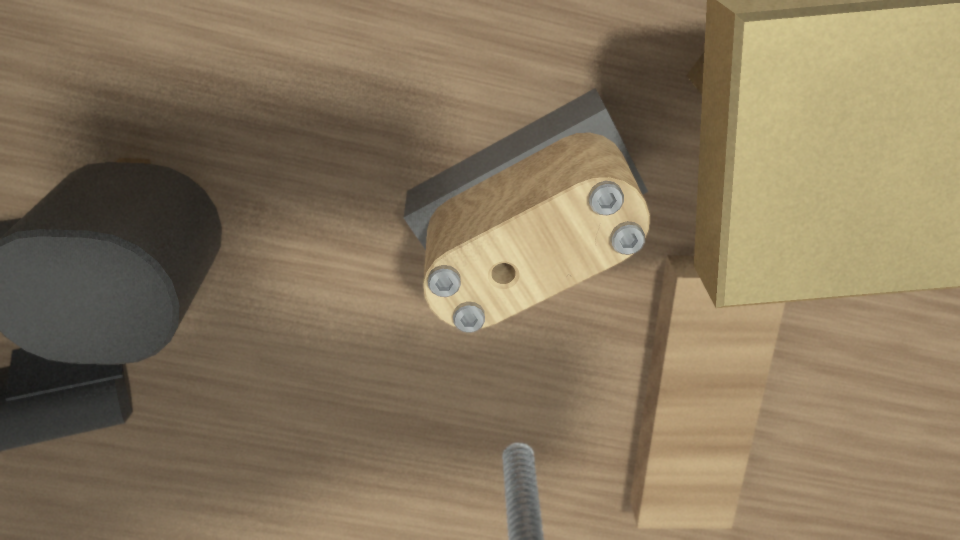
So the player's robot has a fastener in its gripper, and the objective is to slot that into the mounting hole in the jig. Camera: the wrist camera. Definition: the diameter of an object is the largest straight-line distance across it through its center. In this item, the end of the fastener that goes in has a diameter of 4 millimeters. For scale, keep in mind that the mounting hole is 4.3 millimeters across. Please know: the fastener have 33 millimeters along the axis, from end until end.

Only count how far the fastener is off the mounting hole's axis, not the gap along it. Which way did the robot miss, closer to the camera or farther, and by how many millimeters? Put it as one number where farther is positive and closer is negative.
-2.4 mm
